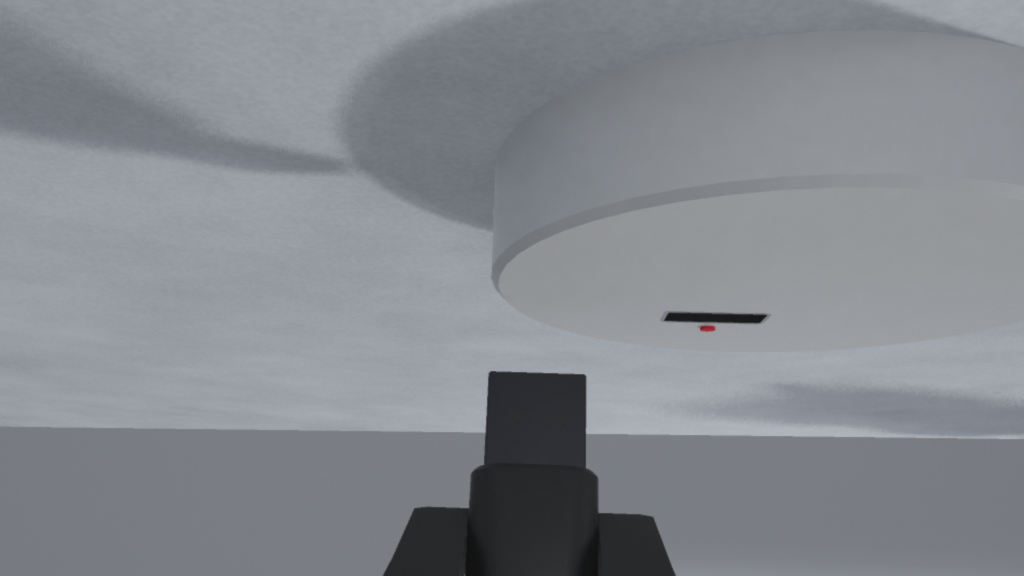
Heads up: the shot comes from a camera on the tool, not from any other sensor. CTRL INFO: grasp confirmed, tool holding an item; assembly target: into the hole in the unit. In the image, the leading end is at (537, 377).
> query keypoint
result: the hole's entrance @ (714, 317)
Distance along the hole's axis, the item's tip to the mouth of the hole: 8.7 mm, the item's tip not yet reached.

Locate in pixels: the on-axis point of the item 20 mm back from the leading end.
(532, 541)

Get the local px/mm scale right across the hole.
8.0

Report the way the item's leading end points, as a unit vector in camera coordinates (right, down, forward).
[0.04, -0.91, 0.41]

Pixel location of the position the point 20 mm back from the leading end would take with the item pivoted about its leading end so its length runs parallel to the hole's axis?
(533, 544)

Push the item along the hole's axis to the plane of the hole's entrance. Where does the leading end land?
(538, 310)

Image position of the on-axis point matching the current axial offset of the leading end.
(716, 385)

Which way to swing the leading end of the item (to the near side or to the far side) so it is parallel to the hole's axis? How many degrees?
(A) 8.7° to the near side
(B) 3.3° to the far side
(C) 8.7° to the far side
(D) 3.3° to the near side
A

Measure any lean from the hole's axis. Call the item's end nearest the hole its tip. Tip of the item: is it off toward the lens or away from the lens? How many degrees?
Away from the lens, 8.7°

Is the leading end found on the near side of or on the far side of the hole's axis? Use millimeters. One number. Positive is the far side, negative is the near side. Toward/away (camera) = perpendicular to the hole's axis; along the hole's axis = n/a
-3.8

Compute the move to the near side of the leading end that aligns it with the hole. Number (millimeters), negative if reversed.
-3.8
